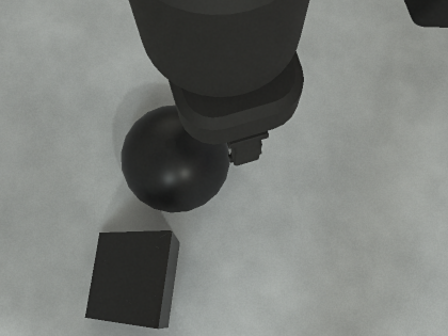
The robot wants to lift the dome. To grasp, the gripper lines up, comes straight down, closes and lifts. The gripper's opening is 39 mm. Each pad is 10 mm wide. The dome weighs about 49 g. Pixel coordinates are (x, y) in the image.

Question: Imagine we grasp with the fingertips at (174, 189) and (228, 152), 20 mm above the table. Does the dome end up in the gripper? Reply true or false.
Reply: false
